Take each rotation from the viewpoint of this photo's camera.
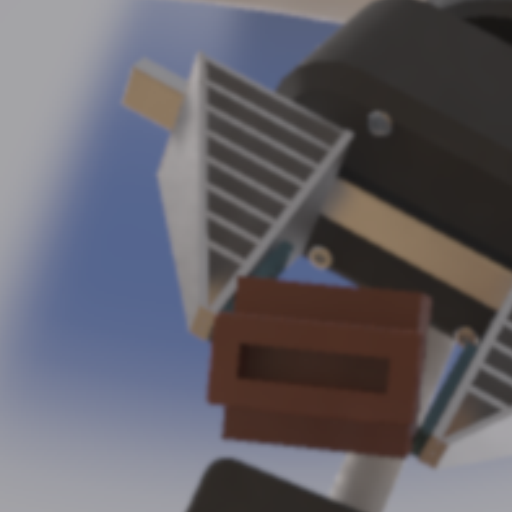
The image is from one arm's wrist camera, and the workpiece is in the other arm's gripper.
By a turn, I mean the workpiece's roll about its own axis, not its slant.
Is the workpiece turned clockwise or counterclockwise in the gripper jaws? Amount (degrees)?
23° counterclockwise
